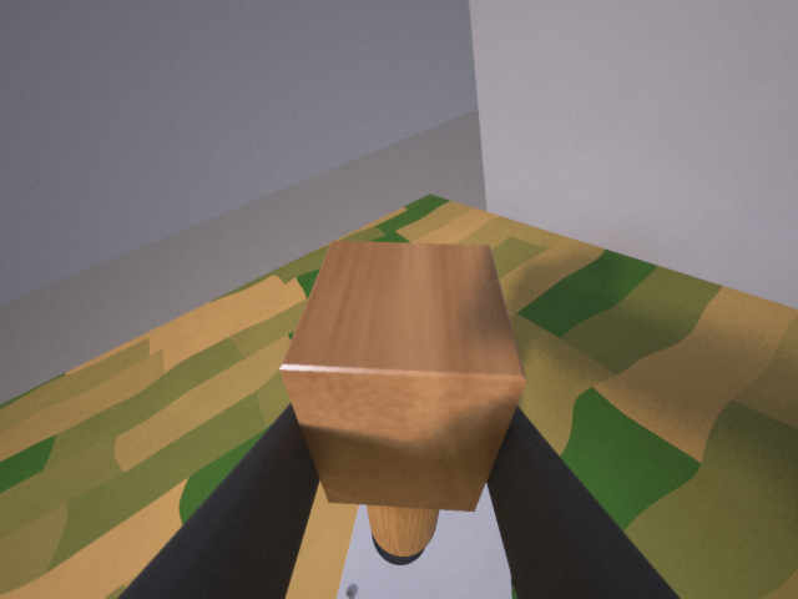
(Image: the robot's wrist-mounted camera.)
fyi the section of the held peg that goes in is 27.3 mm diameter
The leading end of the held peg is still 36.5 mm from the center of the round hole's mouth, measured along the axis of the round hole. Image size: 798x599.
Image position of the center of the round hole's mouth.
(400, 529)
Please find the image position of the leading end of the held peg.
(403, 516)
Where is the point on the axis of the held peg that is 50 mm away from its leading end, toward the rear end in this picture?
(404, 460)
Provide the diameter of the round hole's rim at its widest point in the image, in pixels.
68 px
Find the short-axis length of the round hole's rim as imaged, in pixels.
57 px
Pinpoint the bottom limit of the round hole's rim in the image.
(400, 565)
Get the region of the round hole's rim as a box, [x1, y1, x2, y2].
[371, 497, 428, 565]
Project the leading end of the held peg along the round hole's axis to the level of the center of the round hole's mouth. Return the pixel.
(399, 543)
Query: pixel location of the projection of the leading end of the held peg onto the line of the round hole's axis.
(403, 500)
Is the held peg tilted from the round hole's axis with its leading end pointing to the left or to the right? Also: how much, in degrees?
Right, 2°
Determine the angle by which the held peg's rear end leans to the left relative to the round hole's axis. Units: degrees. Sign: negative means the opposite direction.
+2
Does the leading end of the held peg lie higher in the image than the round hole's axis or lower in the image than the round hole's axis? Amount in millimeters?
Lower, 6 mm
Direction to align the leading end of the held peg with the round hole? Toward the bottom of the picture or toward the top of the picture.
Up
